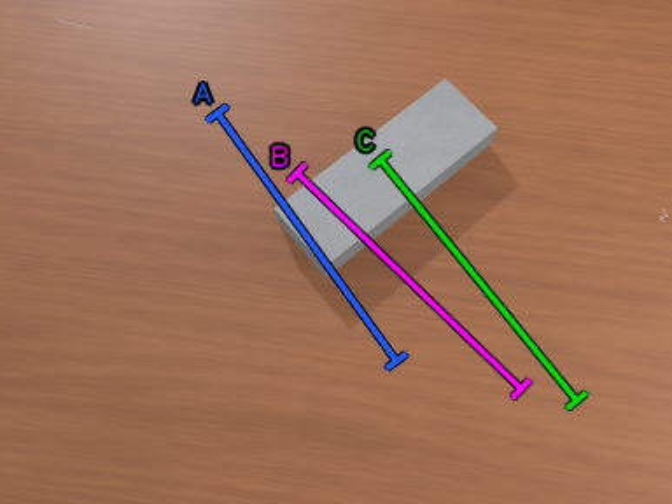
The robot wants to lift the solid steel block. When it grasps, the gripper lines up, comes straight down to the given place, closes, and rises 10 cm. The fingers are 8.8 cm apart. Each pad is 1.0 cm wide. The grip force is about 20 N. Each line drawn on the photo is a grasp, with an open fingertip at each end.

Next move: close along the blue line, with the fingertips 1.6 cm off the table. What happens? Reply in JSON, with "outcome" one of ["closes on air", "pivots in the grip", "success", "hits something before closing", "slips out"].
{"outcome": "closes on air"}
